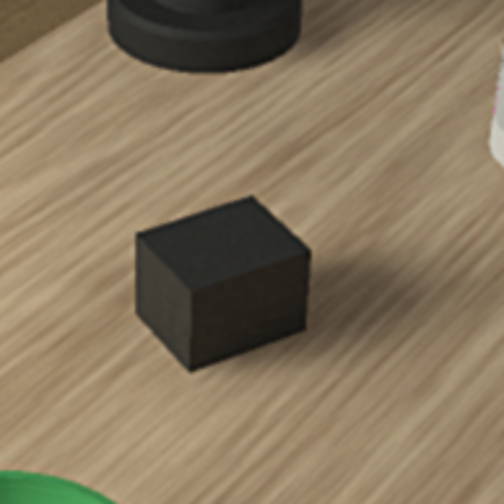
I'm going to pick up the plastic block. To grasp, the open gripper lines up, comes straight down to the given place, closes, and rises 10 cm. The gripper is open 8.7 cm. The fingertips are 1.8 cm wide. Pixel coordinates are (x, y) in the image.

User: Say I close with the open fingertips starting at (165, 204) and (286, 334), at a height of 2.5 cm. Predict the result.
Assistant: It's held firmly, and lifts cleanly.
